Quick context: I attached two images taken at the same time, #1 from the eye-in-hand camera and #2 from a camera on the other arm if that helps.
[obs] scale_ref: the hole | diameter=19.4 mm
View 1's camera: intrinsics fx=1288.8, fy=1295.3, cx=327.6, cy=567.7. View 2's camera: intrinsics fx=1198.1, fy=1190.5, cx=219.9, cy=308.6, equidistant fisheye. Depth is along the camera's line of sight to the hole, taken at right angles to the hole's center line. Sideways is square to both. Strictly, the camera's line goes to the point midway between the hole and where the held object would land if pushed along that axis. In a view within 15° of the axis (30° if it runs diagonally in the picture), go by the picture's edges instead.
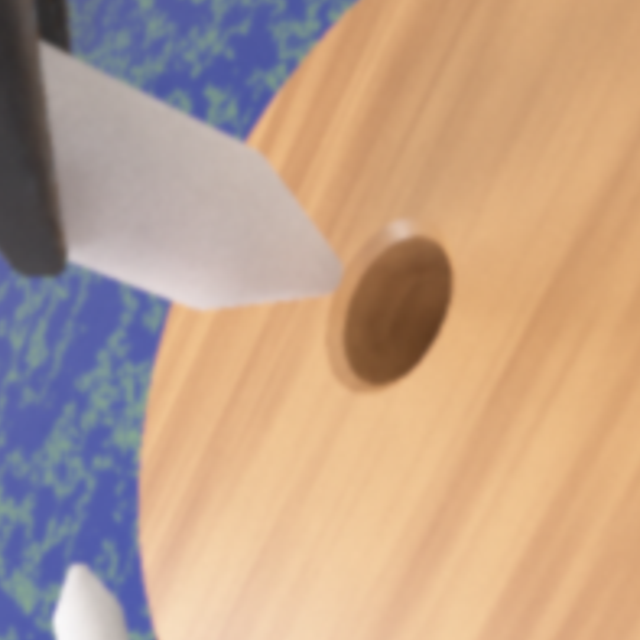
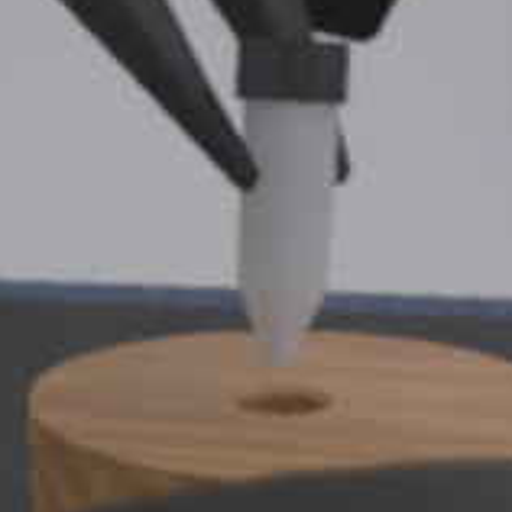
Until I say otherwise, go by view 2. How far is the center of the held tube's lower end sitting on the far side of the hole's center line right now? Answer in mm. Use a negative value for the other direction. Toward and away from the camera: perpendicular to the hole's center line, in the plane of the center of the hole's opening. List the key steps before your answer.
View 2: tip at (278, 363), hole at (280, 398)
View 1: tip at (329, 276), hole at (386, 305)
Let g be the gap along the axis, d the offset away from view 2's camera, and s the offset to the right in view 2
s ≈ -0.5 mm
In view 2 it looks 7.1 mm out along the axis: 0.96 g + 0.28 d = 7.1
In view 1 it looks 7.7 mm out along the axis: 0.79 g - 0.61 d - 0.1 s = 7.7
Solving: g = 8.0 mm, d = -2.2 mm
Final answer: -2.2
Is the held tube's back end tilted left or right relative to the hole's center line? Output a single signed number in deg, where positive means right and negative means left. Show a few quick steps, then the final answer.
Tip at (278, 363)
50 mm back along its center line: (290, 115)
If it were straight, that would be at (281, 115)
The difference has a component of 8.6 px right
At about 5.11 px/mm, that's 8.6 / 5.11 = 1.7 mm
Its back end leans asin(1.7 / 50) = 2° that way, so its tip points left
Final answer: 2
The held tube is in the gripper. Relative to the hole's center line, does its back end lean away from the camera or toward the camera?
Away
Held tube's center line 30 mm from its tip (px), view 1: (123, 185)
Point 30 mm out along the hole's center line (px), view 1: (191, 211)
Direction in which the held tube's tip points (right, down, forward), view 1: [0.73, 0.17, 0.67]
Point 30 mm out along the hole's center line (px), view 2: (282, 255)
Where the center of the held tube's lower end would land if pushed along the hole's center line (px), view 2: (277, 401)
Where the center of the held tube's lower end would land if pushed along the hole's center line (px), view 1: (377, 299)
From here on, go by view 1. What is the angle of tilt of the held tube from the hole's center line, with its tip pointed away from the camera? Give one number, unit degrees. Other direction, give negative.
2
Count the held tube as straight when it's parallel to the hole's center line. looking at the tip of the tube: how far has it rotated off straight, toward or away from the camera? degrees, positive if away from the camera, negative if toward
+2°
